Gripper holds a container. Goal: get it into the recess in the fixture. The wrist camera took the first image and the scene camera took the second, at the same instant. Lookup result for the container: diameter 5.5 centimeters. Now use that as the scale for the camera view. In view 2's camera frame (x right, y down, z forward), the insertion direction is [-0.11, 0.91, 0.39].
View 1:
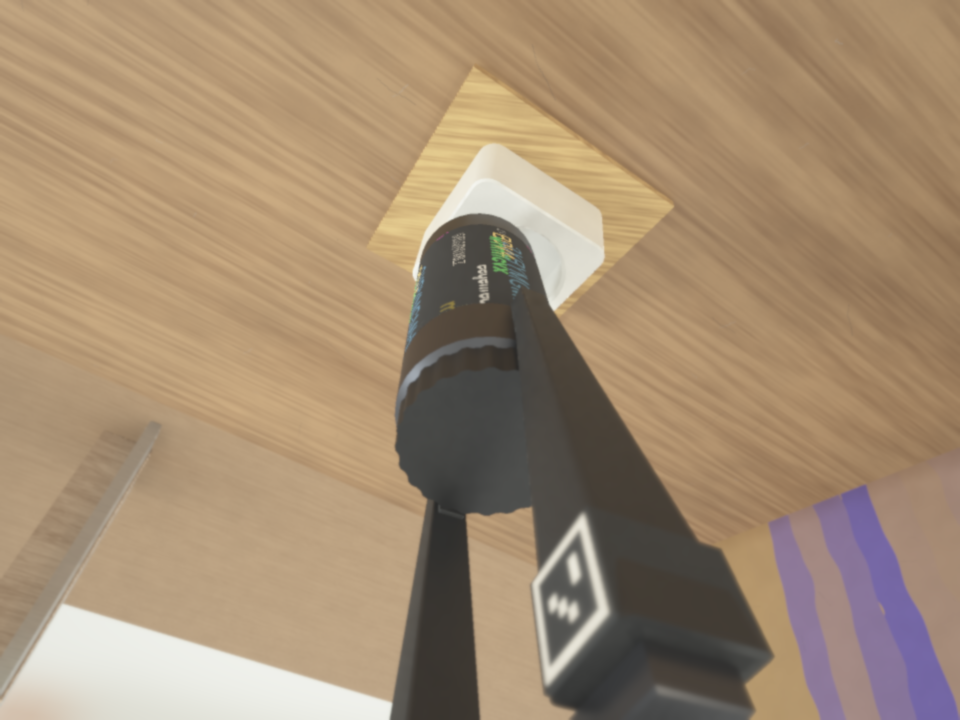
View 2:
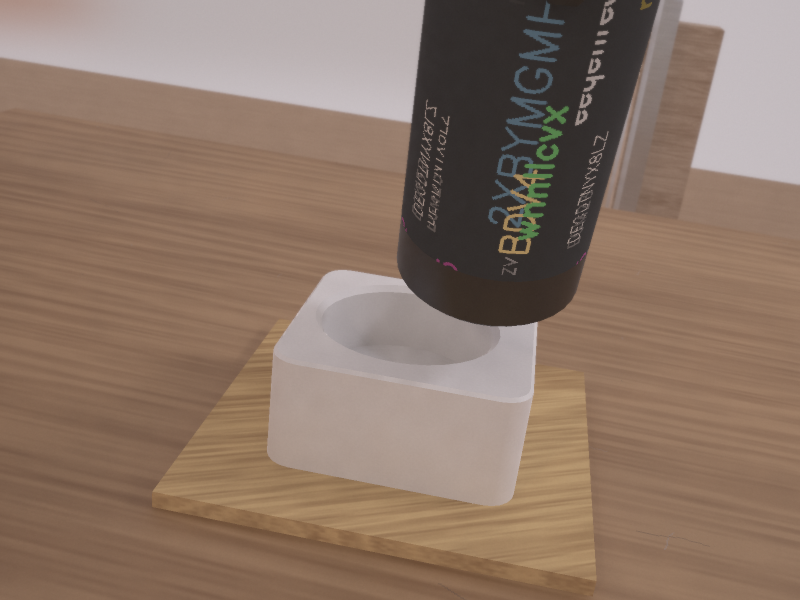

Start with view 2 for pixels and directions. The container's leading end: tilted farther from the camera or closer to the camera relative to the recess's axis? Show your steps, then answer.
If it were straight, the container would be seen about 70° from end-on
It's seen about 52° from end-on
Its rear end leans 70 - 52 = 18° closer to the camera, so its leading end points farther from the camera
=> Farther
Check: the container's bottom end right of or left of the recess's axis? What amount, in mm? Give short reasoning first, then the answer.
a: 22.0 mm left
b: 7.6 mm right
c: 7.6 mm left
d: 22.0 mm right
Leading end at [486, 269], recess at [408, 321]
Gap along the axis ≈ 26.6 mm
Pushed straight in, it lands at [473, 348]
Its miss has a component of 68.5 px right
Scale that way ≈ 3.11 px/mm
Offset = 68.5 / 3.11 = 22.0 mm
=> d
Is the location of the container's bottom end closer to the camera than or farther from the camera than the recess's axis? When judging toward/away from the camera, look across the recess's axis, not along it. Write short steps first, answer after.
View 2: leading end at [486, 269], recess at [408, 321]
View 1: leading end at [477, 269], recess at [507, 273]
Let g be the gap along the axis, d the offset away from view 2's camera, and s the offset to the right in view 2
s ≈ 22.0 mm
In view 2 it looks 18.5 mm out along the axis: 0.91 g + 0.41 d - 0.02 s = 18.5
In view 1 it looks -0.4 mm out along the axis: 0.61 g + 0.72 d - 0.34 s = -0.4
Solving: g = 26.5 mm, d = -12.6 mm
=> Closer
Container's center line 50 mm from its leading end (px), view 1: [480, 315]
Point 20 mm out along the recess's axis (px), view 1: [504, 297]
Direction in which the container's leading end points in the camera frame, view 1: [-0.02, -0.51, 0.86]
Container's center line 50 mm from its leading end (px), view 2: [515, 123]
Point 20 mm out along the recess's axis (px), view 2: [415, 264]
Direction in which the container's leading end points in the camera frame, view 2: [-0.09, 0.76, 0.65]
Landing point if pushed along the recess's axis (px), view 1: [483, 237]
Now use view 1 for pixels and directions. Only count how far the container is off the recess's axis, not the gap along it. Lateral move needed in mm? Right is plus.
15.3 mm
